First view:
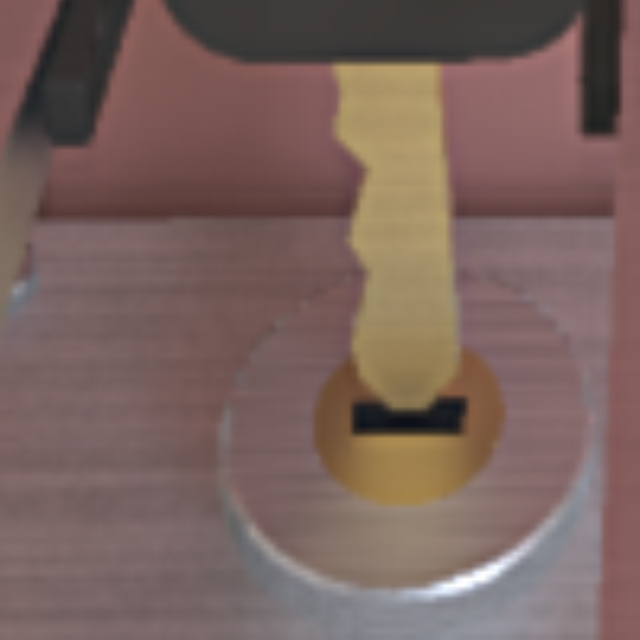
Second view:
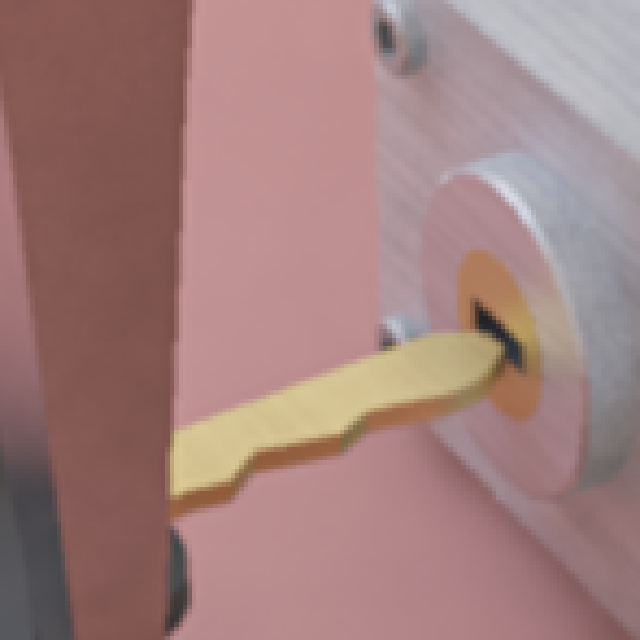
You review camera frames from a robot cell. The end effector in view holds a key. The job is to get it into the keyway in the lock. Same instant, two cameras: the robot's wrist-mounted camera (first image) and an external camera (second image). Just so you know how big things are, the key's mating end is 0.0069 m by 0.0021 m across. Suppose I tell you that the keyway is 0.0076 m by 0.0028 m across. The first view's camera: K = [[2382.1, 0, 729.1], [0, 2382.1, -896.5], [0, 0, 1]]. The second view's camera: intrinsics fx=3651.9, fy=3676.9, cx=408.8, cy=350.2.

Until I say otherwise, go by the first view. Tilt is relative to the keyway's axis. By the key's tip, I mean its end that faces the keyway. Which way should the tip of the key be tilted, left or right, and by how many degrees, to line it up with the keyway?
Left, 3 degrees
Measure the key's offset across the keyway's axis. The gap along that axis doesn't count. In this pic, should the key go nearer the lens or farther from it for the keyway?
Nearer
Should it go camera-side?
Yes.
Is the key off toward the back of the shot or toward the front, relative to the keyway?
Toward the back
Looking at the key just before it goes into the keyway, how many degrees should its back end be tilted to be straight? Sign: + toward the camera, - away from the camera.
+3°
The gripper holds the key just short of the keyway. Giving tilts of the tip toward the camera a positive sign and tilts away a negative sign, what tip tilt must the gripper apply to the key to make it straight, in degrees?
-3°
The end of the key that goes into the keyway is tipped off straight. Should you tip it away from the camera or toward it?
away
